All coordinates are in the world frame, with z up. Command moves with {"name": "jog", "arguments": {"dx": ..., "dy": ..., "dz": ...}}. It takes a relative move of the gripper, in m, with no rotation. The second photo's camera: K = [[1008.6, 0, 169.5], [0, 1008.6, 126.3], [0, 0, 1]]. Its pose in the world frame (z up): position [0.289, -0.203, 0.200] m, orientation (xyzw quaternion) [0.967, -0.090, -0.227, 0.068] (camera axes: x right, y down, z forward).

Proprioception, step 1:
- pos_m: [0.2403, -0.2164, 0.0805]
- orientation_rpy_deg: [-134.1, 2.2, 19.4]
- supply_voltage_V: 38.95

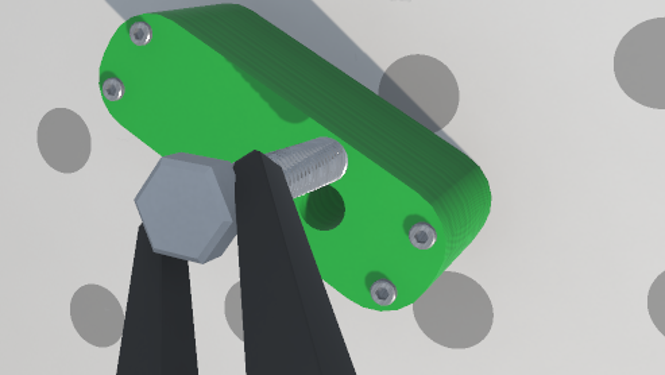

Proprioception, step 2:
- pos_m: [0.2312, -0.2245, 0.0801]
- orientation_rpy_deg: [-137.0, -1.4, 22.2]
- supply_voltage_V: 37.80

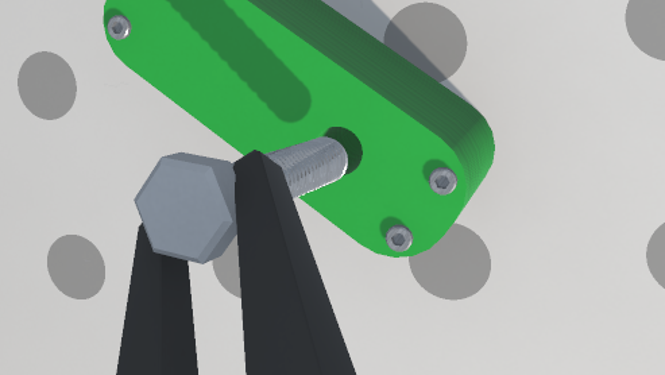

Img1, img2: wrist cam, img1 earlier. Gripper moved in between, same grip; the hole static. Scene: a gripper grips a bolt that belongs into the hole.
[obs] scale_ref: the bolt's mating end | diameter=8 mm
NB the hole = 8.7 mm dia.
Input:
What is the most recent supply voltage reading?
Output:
37.80 V
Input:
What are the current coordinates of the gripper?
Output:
[0.2312, -0.2245, 0.0801]
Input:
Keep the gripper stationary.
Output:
{"name": "jog", "arguments": {"dx": 0.0000, "dy": 0.0000, "dz": 0.0000}}
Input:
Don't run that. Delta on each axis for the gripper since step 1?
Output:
[-0.0091, -0.0081, -0.0004]
